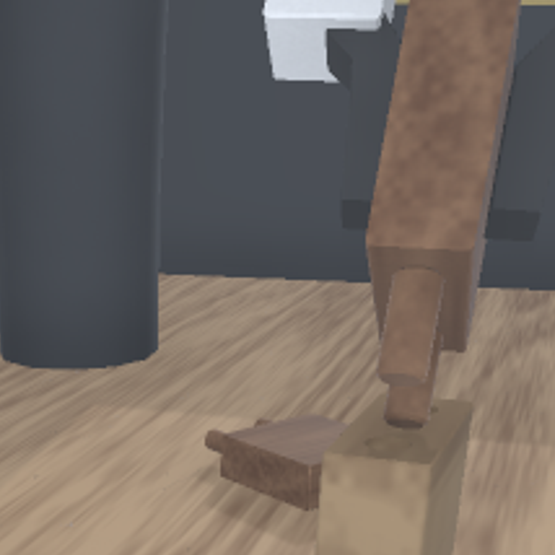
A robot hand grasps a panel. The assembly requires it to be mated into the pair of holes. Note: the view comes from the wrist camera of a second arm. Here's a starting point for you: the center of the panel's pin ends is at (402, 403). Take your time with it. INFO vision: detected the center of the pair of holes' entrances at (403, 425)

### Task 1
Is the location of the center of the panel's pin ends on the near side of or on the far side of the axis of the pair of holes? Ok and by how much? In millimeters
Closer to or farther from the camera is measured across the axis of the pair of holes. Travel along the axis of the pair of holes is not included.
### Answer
14 mm to the near side

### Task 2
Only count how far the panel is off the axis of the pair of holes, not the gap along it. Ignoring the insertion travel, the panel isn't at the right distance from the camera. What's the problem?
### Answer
It's too close to the camera.

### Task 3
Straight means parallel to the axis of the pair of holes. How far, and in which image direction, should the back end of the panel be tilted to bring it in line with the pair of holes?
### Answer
4° to the left

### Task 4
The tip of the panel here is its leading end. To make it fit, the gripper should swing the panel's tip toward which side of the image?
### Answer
Right

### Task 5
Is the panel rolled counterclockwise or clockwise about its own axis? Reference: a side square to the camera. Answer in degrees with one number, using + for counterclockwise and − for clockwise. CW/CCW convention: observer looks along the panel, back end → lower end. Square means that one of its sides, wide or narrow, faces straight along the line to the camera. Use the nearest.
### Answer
-5

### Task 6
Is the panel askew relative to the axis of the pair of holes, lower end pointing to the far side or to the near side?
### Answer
Near side

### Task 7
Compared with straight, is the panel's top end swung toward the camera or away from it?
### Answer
The top end is swung away from the camera.

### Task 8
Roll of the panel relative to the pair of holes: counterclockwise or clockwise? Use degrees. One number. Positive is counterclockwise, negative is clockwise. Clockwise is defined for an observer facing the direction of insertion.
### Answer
6

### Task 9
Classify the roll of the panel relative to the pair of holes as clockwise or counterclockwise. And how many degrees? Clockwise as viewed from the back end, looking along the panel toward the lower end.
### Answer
6° counterclockwise

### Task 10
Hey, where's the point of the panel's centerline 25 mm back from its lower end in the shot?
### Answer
(432, 235)

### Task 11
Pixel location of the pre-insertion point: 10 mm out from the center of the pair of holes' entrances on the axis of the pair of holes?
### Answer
(410, 361)

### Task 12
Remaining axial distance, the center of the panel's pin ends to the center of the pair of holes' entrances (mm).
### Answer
7 mm

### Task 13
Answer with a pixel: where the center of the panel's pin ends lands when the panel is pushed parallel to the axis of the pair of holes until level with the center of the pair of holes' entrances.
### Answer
(397, 451)
